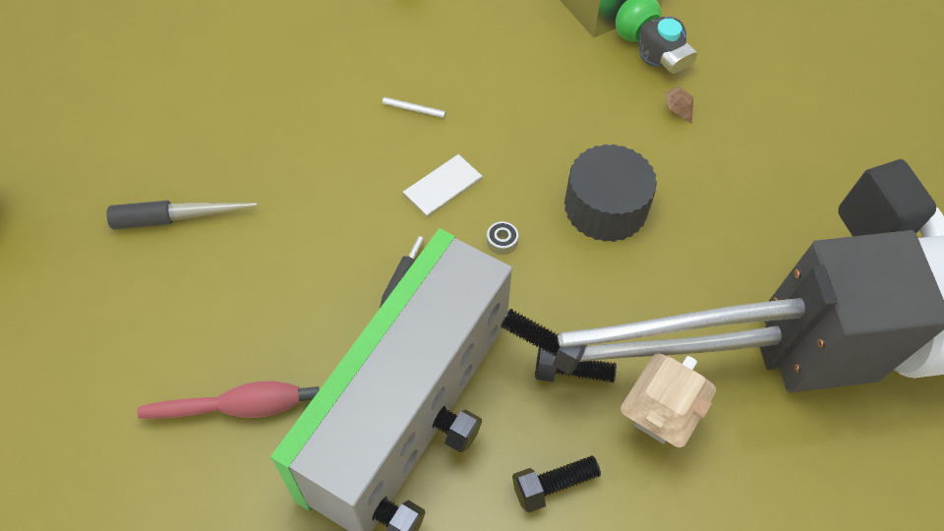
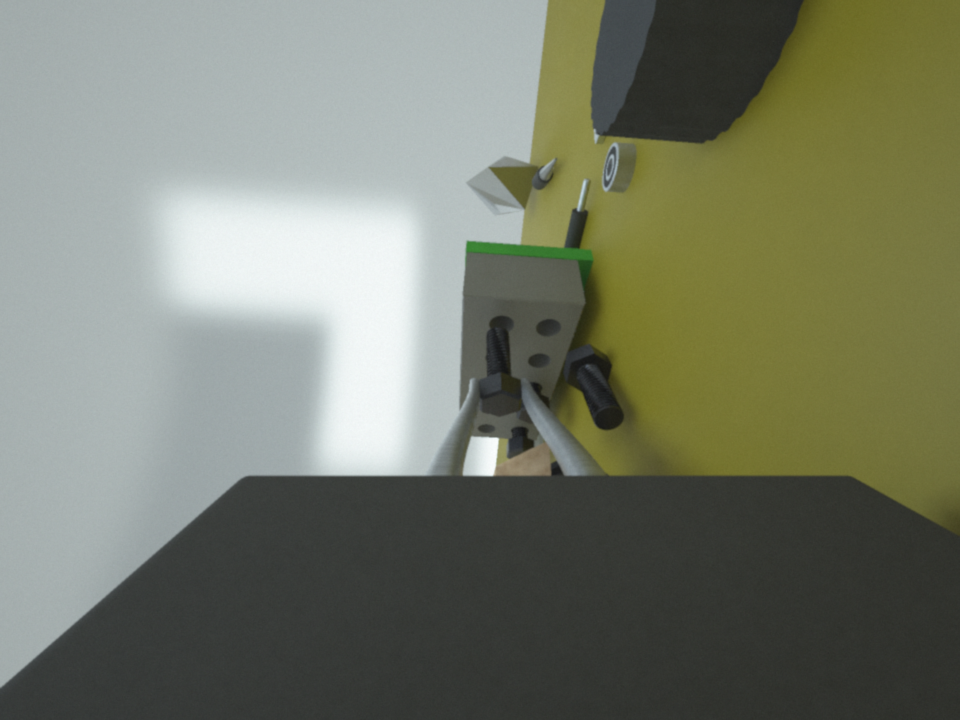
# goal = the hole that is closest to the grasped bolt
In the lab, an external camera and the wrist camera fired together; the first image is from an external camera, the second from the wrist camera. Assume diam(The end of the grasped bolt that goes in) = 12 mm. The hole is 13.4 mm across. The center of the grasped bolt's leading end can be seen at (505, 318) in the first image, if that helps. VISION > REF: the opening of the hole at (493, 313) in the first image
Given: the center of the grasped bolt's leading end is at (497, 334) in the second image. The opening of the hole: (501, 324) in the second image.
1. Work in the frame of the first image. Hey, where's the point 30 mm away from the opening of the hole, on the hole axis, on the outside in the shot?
(544, 340)
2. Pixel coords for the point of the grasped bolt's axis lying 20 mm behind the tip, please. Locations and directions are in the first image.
(539, 336)
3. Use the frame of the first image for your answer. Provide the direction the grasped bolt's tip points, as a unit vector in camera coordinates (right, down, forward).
[-0.86, -0.46, 0.22]
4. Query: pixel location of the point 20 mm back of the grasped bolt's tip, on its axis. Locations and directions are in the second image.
(498, 364)
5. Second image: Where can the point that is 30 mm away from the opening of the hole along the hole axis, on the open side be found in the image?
(501, 369)
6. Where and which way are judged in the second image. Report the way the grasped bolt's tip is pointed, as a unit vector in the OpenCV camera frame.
[0.00, -0.77, 0.64]
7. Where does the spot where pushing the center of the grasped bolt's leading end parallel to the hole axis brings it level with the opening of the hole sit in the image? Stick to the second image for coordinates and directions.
(497, 324)
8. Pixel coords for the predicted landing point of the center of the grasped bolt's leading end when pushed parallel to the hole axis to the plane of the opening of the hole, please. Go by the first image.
(493, 311)
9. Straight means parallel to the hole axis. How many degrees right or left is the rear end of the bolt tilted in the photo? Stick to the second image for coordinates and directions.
2° right.
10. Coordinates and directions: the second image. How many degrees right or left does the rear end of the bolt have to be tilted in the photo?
2° left.
